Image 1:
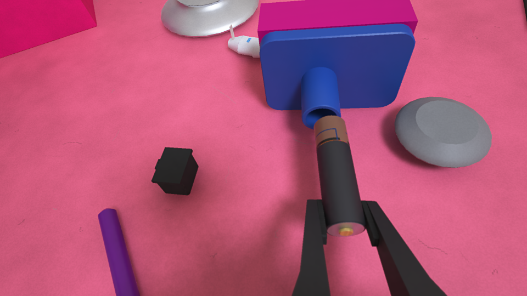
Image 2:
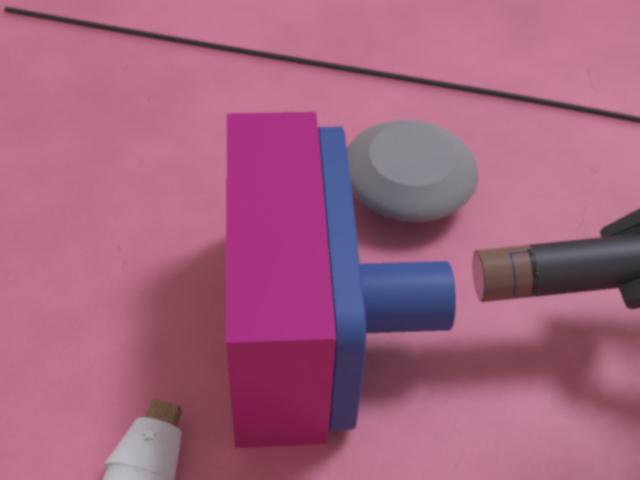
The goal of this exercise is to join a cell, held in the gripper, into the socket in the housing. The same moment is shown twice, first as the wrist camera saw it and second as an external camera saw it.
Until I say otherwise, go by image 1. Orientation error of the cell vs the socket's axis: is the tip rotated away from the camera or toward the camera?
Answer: away

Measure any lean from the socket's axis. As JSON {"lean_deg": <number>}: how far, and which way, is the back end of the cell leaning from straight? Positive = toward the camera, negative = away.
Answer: {"lean_deg": 3}

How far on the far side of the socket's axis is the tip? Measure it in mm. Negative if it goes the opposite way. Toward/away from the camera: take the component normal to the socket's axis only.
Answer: -4
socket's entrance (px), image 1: (321, 118)
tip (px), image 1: (329, 125)
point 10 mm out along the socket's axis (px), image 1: (322, 135)
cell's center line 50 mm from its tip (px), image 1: (345, 230)
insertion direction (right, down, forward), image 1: [0.06, -0.82, 0.56]
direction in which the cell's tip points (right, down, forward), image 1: [0.02, -0.79, 0.61]
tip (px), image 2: (477, 276)
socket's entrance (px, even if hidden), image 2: (449, 295)
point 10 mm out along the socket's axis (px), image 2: (485, 294)
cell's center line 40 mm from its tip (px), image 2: (622, 261)
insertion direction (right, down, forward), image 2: [-1.00, 0.03, -0.06]
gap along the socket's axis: 8 mm
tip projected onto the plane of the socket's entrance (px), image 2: (449, 277)
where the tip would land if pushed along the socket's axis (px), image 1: (328, 113)

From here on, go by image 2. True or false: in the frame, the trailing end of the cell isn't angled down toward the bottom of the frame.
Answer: True

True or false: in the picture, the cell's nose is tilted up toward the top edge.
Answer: False
